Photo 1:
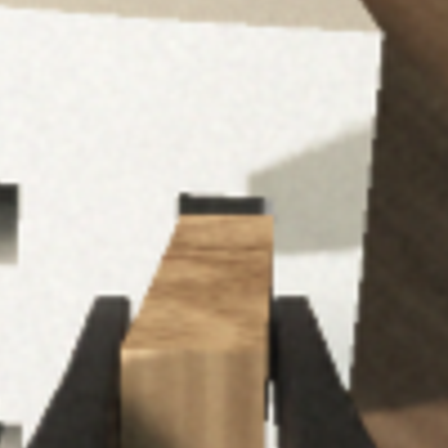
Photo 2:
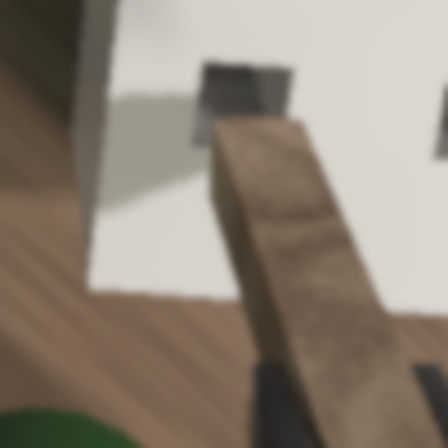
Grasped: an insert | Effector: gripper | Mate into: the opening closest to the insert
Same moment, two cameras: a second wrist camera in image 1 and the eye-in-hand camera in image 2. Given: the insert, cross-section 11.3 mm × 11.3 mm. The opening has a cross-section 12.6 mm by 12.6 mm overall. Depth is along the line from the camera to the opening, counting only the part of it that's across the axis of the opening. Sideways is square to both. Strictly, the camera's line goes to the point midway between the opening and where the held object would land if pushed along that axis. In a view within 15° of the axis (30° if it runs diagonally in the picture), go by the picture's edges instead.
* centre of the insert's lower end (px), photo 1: (227, 260)
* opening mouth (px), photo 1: (223, 241)
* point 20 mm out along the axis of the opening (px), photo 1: (226, 295)
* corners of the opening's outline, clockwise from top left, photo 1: (178, 192), (276, 198), (268, 289), (171, 283)
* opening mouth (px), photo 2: (242, 107)
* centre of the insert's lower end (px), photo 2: (254, 157)
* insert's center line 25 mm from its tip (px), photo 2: (297, 273)
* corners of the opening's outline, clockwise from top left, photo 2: (201, 60), (295, 67), (282, 153), (190, 146)
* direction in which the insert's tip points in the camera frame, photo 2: [-0.04, -0.44, 0.90]
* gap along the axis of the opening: 12.5 mm
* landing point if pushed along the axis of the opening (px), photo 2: (240, 119)
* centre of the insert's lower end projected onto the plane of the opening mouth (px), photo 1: (225, 229)
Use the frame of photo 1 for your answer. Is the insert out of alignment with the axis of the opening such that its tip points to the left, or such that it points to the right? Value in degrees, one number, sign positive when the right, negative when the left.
+3
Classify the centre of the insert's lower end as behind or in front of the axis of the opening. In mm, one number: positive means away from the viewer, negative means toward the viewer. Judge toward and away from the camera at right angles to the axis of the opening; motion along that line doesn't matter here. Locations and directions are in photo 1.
-1.8
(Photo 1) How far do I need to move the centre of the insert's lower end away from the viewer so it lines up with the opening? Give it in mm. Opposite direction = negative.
+1.8
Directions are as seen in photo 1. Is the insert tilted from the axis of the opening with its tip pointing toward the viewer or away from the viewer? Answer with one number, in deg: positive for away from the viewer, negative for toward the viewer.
+8
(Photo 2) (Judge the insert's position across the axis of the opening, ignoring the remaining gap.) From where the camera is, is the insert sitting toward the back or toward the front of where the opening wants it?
back
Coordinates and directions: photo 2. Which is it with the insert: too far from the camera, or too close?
Too far from the camera, 1.6 mm.
